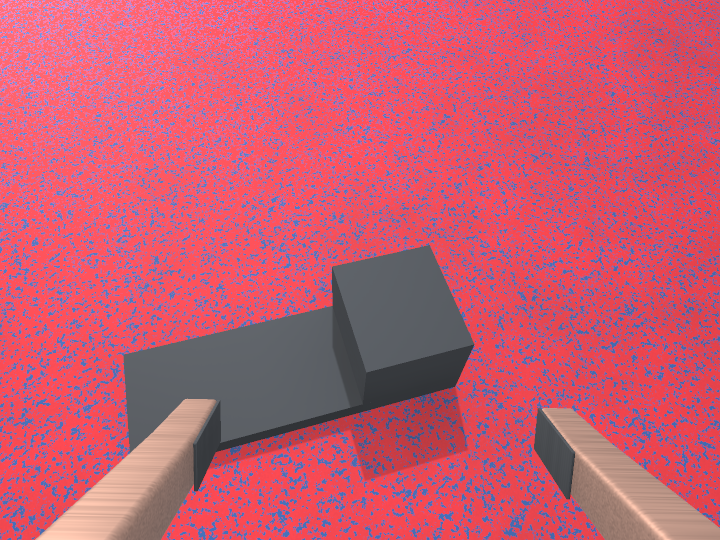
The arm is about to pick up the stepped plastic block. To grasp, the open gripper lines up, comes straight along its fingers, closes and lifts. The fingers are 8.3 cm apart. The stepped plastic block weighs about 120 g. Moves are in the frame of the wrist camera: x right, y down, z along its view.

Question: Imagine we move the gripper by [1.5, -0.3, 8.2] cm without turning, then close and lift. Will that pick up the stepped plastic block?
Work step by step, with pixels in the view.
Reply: Open fingertips: [306, 359] and [508, 365]
Their height above the table: 2.5 cm
Way in: clear.
The fingers overlap it by 2.0 cm from their tips.
Width at the pads: 4.6 cm
Once gripped, the pads press on it about 10° from head-on.
Weight: about 120 g
Center of mass: [345, 346]
The pads can hold that.
Answer: Yes.

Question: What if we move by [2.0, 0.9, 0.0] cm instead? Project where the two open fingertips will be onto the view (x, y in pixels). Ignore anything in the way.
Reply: [297, 453] and [611, 460]

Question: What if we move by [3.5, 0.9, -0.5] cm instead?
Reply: [352, 460] and [676, 467]

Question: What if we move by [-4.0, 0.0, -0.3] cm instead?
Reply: [61, 424] and [385, 432]

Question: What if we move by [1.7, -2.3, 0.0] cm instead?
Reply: [286, 330] and [600, 339]

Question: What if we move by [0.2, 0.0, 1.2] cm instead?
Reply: [237, 409] and [528, 416]

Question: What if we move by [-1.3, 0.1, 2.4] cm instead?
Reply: [198, 400] and [469, 407]
